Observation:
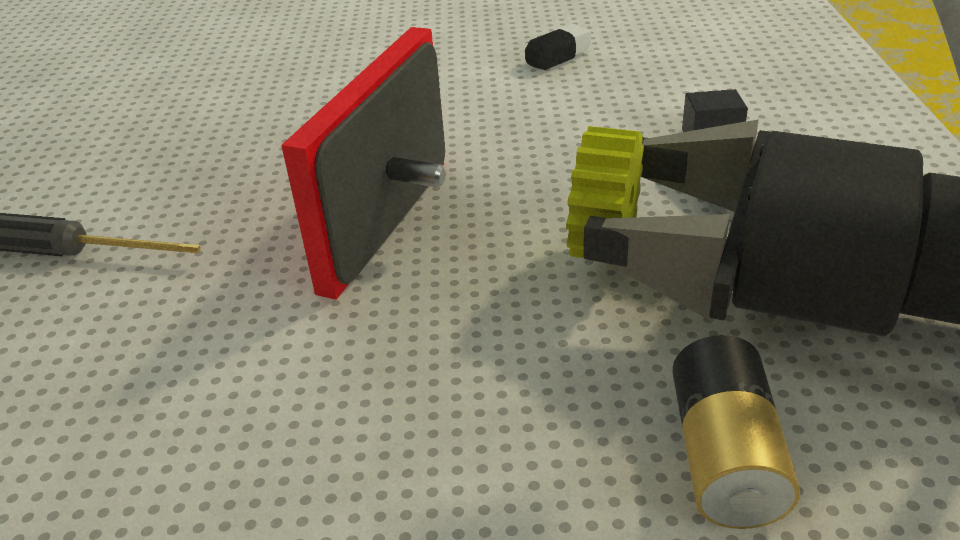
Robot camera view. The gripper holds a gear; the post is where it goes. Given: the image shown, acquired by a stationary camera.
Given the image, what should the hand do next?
Tilt the gear's rear end 2 degrees toward the bottom of the picture and 3 degrees toward the viewer, pivoting on its leading end. Move the gear 0.0035 m toward the bottom of the picture and 0.0026 m toward the viewer. Then slide it straight on.
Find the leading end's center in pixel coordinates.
[581, 192]
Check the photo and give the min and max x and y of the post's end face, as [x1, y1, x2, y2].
[439, 168, 445, 184]
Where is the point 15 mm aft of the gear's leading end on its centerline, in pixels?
[614, 196]
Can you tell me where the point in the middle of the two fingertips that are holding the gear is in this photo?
[608, 193]
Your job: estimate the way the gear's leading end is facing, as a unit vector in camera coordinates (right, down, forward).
[-0.95, -0.15, 0.28]
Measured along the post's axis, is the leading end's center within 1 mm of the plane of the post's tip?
No
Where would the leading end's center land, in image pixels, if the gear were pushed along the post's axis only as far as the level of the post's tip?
[445, 169]
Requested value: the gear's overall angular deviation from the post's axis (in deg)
4
